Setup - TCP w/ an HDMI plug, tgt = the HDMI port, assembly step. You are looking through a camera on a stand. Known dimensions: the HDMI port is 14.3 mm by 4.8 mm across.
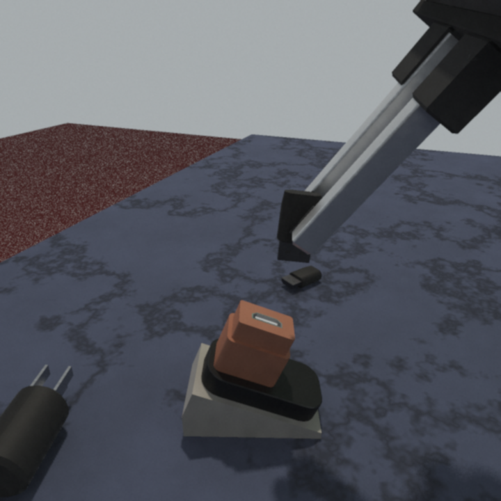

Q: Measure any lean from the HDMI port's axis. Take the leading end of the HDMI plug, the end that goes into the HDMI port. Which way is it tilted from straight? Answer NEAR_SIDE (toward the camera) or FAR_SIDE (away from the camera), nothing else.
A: NEAR_SIDE

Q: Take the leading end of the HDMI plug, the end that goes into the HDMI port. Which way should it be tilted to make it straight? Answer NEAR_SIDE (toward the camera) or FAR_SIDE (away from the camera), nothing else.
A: FAR_SIDE

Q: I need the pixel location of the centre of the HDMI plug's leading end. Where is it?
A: [292, 260]

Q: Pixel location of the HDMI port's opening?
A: [267, 319]

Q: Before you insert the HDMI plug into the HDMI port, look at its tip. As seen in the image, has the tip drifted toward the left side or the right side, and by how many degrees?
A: The right side, 17 degrees

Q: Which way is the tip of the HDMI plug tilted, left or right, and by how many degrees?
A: Right, 17 degrees

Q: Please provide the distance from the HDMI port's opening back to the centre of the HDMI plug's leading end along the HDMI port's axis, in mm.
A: 34 mm

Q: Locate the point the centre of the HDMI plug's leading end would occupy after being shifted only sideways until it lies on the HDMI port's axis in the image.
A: [296, 261]

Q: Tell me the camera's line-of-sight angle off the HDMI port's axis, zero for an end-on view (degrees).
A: 58°

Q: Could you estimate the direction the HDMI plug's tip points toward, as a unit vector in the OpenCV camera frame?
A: [-0.11, 0.94, 0.31]

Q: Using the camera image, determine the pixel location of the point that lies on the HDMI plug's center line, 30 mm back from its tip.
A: [302, 193]

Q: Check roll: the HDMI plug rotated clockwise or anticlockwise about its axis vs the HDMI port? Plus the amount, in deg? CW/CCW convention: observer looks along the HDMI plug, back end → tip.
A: 0°

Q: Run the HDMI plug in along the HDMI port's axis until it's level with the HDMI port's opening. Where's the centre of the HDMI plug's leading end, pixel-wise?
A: [263, 318]

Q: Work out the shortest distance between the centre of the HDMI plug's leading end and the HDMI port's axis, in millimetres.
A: 2 mm

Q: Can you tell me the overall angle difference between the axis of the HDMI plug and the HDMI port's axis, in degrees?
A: 17°
